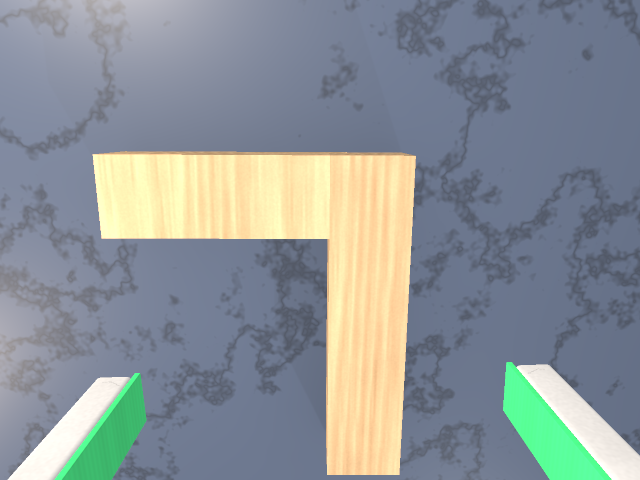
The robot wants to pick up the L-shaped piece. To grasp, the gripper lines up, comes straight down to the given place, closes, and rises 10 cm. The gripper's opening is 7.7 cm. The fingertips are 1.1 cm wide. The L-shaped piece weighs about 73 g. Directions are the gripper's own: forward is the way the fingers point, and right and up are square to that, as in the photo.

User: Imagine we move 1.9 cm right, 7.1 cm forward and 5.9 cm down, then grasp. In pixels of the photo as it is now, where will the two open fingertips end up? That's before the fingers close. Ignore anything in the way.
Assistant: [275, 428] and [470, 422]

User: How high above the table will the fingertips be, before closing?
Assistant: 0.9 cm

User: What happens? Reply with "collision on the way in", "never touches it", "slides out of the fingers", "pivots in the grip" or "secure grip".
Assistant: secure grip
